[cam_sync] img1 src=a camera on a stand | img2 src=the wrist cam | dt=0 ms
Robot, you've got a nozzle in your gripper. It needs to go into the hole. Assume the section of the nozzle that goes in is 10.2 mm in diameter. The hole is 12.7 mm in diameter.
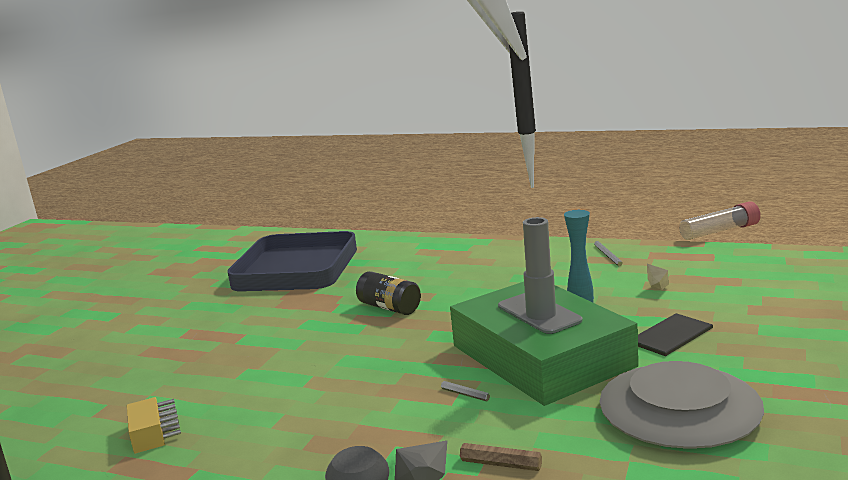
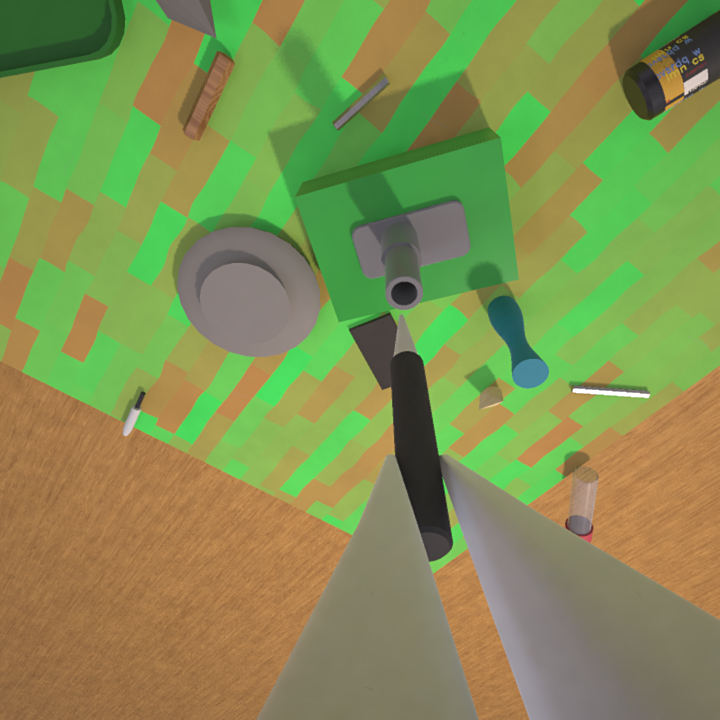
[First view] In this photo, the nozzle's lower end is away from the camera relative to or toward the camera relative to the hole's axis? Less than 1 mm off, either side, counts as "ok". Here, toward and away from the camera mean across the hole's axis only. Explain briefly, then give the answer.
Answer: The first view: tip at x=532, y=187, hole at x=535, y=221
The second view: tip at x=401, y=316, hole at x=404, y=293
Let g be the gap along the axis, d the offset away from the first view's camera, and s the offset to the right in the first view
s ≈ -0.6 mm
In the first view it looks 23.6 mm out along the axis: 0.95 g + 0.32 d = 23.6
In the second view it looks -2.0 mm across the axis (right is positive): 0.89 d - 0.45 s = -2.0
Solving: g = 25.7 mm, d = -2.6 mm
Answer: toward

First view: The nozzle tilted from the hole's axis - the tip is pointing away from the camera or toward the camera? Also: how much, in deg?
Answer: 0 degrees

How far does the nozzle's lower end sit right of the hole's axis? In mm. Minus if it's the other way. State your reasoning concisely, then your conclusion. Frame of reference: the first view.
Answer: Tip at x=532, y=187, hole at x=535, y=221
Gap along the axis ≈ 25.8 mm
Pushed straight in, it lands at x=534, y=222
Its miss has a component of 0.9 px left
Scale that way ≈ 1.43 px/mm
Offset = 0.9 / 1.43 = 0.6 mm
Answer: -0.6

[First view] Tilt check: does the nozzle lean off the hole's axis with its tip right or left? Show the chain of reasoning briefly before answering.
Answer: Tip at x=532, y=187
50 mm back along its center line: x=525, y=116
If it were straight, that would be at x=527, y=116
The difference has a component of 2.5 px left
At about 1.49 px/mm, that's 2.5 / 1.49 = 1.7 mm
Its back end leans asin(1.7 / 50) = 2° that way, so its tip points right
Answer: right
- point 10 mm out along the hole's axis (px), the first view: x=534, y=207
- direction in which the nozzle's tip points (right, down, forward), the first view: [0.14, 0.93, 0.33]
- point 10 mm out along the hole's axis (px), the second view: x=405, y=303
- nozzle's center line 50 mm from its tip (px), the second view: x=408, y=381
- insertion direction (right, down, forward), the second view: [0.04, -0.55, 0.84]
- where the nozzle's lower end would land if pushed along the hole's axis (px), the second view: x=399, y=290

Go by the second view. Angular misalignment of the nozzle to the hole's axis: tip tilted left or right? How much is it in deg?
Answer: left, 1 degree

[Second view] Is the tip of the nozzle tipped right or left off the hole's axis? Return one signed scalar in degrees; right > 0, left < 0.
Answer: -1
